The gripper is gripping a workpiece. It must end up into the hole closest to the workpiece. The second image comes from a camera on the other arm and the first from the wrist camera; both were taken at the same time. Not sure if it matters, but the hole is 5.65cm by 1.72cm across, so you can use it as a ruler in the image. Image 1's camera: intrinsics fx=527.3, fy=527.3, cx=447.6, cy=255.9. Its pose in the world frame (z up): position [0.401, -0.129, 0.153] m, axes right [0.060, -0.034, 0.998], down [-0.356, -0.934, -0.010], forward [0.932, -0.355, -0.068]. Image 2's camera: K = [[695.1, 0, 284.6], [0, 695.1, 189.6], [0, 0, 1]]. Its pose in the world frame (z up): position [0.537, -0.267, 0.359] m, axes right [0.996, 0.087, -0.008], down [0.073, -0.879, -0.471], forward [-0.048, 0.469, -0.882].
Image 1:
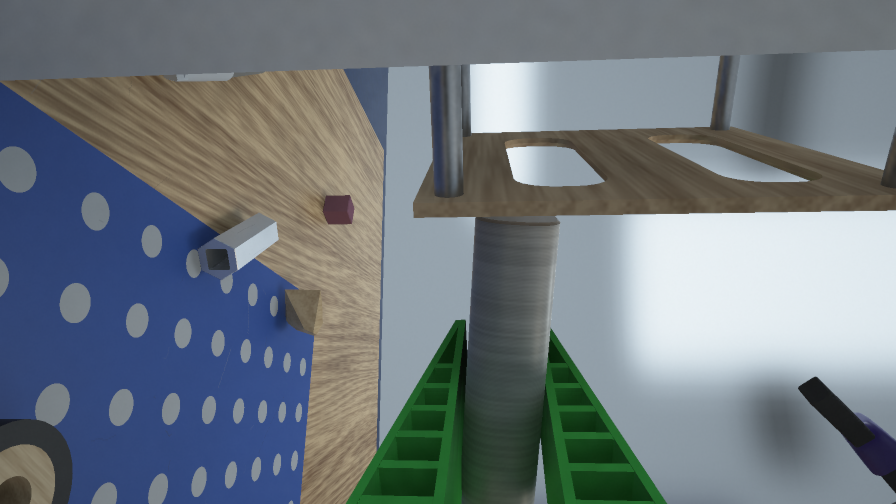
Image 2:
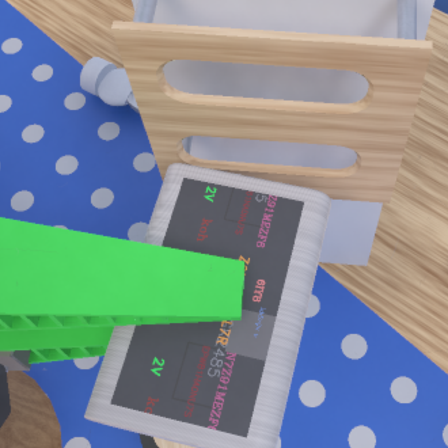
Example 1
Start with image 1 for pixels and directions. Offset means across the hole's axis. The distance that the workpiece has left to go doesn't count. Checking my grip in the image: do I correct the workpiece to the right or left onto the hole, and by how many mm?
Right, 7 mm
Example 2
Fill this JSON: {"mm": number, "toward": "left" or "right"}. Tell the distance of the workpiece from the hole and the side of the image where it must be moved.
{"mm": 7, "toward": "right"}
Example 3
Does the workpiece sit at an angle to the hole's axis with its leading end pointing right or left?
right
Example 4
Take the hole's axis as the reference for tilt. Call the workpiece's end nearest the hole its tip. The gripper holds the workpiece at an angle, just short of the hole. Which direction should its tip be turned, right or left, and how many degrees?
Left, 3 degrees
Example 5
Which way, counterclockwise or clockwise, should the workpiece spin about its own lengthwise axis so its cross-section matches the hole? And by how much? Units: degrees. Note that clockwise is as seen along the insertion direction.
1 deg clockwise
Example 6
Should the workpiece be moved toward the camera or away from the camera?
away from the camera
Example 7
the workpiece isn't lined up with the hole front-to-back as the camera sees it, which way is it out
forward, toward the camera
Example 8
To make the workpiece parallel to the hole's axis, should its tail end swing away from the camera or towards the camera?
away
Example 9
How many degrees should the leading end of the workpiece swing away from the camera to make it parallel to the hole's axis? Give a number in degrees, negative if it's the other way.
-9
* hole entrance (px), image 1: x=546, y=167
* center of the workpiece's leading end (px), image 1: x=513, y=203
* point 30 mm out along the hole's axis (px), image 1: x=542, y=289
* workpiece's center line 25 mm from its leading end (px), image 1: x=505, y=311
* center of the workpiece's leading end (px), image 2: x=249, y=185
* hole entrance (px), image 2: x=268, y=157
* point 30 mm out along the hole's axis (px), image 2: x=258, y=243
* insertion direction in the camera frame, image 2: [0.09, -0.88, 0.47]
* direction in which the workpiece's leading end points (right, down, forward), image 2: [0.23, -0.89, 0.39]
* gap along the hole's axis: 7 mm
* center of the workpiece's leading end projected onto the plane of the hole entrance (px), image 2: x=251, y=168
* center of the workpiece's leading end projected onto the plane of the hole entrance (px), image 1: x=513, y=173
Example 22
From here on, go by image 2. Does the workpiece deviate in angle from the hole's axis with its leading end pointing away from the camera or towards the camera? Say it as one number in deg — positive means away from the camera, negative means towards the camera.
-5
